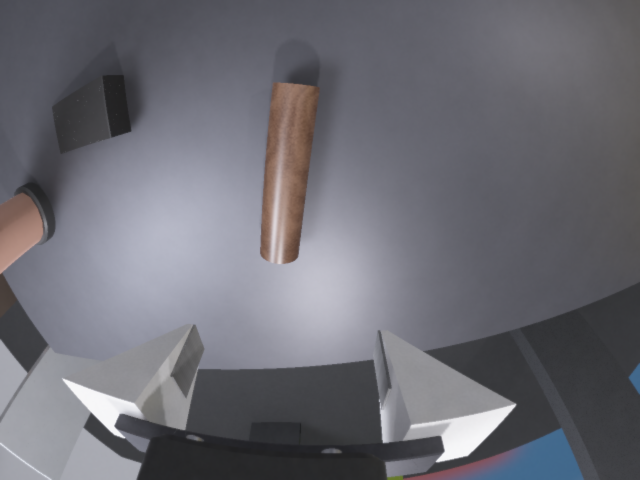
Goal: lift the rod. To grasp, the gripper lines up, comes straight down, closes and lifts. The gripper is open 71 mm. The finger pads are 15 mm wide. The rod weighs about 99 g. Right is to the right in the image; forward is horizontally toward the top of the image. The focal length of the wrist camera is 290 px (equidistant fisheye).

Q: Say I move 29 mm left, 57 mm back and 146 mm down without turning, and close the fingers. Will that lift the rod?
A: No.

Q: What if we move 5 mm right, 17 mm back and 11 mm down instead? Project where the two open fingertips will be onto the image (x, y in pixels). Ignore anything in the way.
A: (225, 345) and (377, 349)

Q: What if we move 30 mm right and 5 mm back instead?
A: (273, 350) and (442, 346)

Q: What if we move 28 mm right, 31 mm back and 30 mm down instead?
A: (280, 339) and (409, 338)

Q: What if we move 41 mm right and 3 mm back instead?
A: (299, 347) and (466, 339)
